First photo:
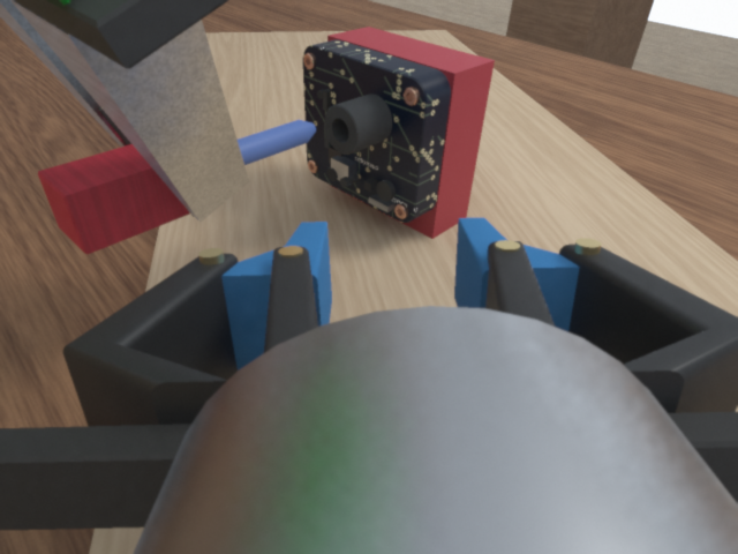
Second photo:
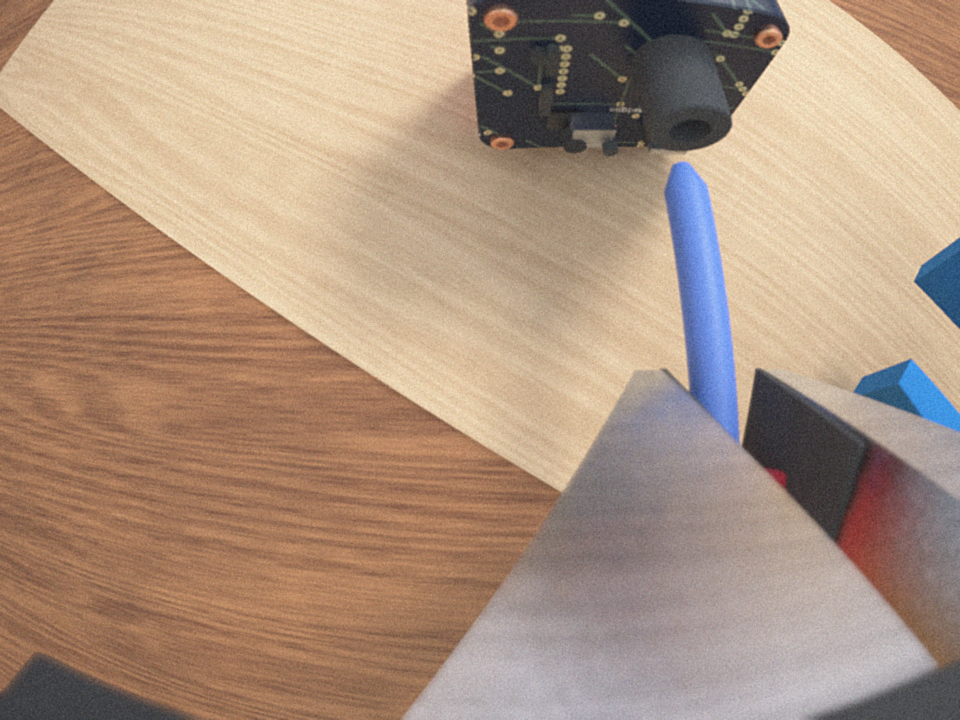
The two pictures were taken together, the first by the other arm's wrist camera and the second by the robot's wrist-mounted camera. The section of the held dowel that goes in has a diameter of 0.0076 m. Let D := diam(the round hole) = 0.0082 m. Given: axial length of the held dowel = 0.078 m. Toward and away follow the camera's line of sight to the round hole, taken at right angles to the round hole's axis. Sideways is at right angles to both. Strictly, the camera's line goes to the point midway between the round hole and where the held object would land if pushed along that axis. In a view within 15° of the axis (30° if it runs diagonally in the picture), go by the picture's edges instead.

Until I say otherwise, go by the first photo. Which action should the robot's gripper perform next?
Shift the held dowel 3.6 mm toward the bottom of the picture and 2.9 mm toward the viewer. Then slide it straight in.
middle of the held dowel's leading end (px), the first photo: (312, 128)
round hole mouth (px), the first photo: (340, 130)
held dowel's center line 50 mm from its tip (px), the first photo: (170, 176)
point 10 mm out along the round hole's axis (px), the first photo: (317, 138)
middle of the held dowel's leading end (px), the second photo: (680, 165)
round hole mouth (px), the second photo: (690, 131)
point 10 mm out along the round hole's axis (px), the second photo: (701, 180)
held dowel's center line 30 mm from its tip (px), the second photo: (708, 342)
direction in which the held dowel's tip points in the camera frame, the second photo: [-0.05, -0.99, 0.10]
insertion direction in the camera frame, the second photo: [-0.05, -0.99, 0.10]
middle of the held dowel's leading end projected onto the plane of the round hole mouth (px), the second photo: (671, 125)
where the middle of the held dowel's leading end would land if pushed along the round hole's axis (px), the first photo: (331, 121)
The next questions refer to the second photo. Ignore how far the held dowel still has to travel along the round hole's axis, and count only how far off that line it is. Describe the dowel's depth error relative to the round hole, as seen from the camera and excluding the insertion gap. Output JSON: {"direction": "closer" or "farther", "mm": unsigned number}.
{"direction": "closer", "mm": 3.5}
